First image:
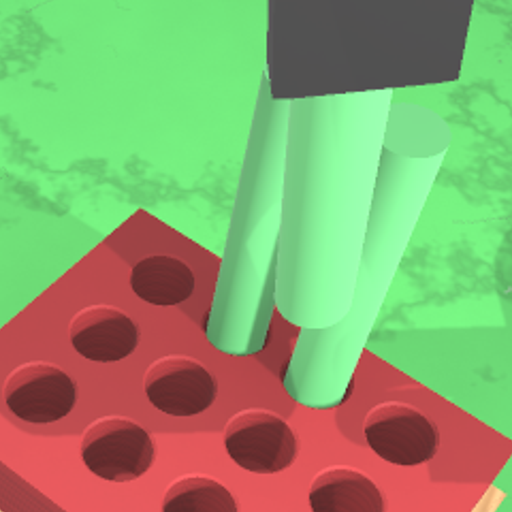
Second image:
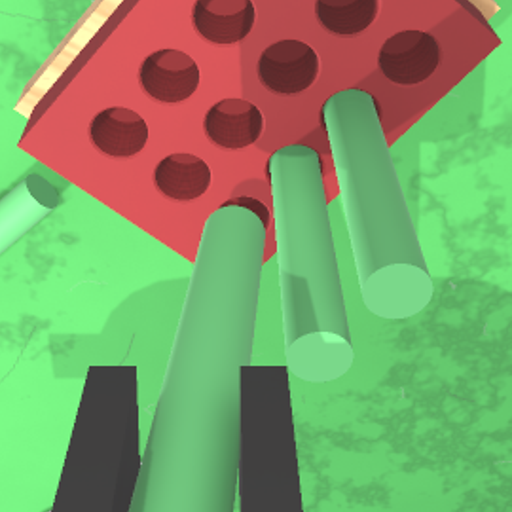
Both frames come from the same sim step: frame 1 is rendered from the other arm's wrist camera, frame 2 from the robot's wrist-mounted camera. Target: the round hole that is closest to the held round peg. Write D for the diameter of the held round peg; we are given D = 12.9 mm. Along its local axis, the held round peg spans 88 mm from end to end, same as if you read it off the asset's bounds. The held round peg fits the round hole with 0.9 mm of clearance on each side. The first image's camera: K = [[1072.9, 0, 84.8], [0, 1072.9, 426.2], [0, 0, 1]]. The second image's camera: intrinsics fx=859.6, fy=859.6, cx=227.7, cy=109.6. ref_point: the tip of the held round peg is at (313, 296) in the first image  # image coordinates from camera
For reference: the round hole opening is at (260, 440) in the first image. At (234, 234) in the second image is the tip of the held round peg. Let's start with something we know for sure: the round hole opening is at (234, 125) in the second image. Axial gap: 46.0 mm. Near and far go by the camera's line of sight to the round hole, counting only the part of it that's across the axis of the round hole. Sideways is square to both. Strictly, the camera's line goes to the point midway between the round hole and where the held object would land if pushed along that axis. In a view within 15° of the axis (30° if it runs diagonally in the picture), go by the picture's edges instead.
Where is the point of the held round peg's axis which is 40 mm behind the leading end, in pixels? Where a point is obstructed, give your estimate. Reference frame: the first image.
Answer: (335, 129)
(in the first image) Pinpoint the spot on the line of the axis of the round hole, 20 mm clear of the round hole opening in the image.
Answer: (279, 383)
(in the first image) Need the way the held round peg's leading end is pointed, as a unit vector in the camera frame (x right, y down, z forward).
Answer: [0.11, 0.46, 0.88]
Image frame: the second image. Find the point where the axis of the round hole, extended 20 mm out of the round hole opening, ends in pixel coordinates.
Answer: (234, 166)
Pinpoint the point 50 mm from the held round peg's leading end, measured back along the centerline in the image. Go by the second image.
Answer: (205, 384)
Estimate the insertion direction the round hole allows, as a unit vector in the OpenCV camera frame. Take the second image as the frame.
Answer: [0.00, -0.46, 0.89]
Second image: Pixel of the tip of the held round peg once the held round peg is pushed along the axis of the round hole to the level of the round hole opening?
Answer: (233, 127)
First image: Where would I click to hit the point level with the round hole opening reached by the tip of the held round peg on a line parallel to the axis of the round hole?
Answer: (264, 441)
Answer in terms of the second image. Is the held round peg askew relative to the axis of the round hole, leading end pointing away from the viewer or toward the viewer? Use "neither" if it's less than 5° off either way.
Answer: Away
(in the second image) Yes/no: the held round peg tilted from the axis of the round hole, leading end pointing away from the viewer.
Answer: Yes
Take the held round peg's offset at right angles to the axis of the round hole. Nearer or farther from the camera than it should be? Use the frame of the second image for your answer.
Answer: farther
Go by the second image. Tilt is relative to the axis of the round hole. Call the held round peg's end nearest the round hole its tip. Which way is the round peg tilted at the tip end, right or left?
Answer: Right
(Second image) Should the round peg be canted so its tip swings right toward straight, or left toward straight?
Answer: Left
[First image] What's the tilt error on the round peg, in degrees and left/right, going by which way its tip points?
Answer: 6.2° right
